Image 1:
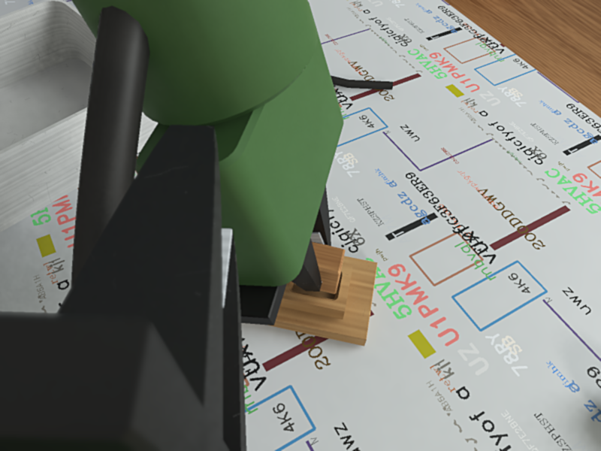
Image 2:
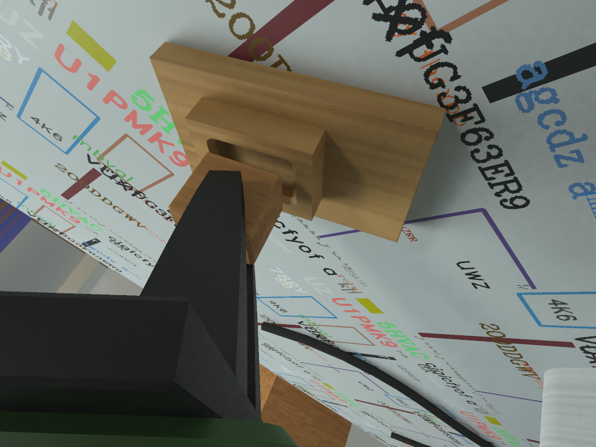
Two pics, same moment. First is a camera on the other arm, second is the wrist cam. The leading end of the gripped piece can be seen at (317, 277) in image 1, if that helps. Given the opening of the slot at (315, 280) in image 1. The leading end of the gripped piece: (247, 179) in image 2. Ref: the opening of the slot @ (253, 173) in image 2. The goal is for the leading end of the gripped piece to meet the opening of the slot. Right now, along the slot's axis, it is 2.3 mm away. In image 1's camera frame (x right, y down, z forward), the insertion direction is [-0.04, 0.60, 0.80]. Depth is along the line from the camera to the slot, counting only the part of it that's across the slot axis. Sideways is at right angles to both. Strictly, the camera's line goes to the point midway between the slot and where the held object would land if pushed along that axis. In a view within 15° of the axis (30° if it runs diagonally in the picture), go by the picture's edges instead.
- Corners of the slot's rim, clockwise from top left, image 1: (297, 263), (339, 272), (334, 298), (291, 289)
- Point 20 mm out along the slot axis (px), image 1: (318, 259)
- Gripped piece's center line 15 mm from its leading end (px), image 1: (319, 262)
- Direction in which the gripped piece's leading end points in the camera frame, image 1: [-0.04, 0.60, 0.80]
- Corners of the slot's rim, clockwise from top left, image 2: (211, 142), (289, 165), (291, 202), (222, 180)
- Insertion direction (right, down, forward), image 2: [0.37, -0.78, 0.50]
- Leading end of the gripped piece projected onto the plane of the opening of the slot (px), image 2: (250, 174)
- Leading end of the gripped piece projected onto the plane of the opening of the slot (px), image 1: (317, 279)
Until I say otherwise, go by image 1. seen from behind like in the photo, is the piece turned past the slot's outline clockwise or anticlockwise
clockwise
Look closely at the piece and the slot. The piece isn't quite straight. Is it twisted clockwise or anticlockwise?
clockwise
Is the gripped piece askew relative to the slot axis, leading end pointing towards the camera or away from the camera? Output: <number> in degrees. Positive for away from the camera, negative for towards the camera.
0
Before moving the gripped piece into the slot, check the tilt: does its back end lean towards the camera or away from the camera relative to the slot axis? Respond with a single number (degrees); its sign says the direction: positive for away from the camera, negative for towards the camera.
0
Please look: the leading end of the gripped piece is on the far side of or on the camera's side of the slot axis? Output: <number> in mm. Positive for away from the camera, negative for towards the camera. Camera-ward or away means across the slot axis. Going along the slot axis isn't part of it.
1
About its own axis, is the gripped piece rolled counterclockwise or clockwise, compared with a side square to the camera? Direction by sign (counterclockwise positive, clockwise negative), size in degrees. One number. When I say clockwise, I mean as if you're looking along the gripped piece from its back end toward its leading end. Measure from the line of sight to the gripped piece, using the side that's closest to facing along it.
-6
